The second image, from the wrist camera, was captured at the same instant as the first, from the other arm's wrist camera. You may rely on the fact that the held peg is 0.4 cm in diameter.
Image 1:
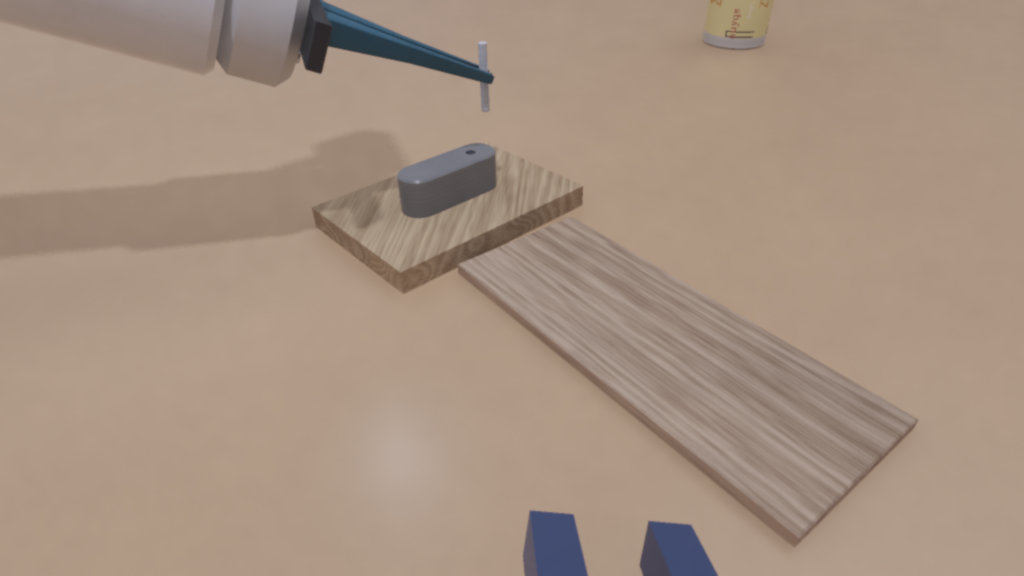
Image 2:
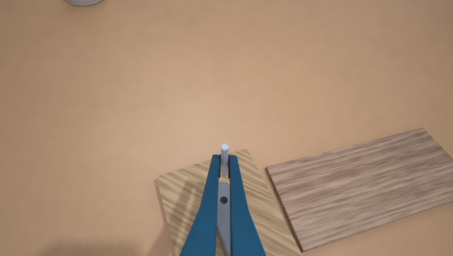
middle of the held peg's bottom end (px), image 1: [485, 111]
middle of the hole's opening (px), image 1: [470, 152]
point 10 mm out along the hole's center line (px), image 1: [469, 133]
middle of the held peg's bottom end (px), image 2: [224, 174]
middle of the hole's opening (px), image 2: [223, 200]
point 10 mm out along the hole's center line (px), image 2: [224, 194]
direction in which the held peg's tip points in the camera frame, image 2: [-0.01, 0.60, 0.80]
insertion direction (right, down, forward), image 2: [-0.05, 0.60, 0.80]
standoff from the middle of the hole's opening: 19 mm
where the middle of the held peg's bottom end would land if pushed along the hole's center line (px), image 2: [222, 187]
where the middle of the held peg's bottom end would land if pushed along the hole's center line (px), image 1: [487, 148]
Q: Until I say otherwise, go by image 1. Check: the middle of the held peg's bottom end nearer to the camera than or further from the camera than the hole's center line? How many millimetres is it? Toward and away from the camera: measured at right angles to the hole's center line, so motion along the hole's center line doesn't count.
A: further, 3 mm
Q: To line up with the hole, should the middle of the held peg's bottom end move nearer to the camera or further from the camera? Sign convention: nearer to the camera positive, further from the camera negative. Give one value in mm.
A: 3
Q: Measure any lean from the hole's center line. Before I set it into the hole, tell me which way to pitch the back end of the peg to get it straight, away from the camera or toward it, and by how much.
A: Toward the camera by 2°
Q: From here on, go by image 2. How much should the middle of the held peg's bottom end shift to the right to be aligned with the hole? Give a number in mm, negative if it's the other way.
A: 2
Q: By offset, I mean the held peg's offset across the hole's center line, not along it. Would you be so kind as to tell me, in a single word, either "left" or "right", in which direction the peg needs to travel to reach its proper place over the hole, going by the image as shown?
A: right
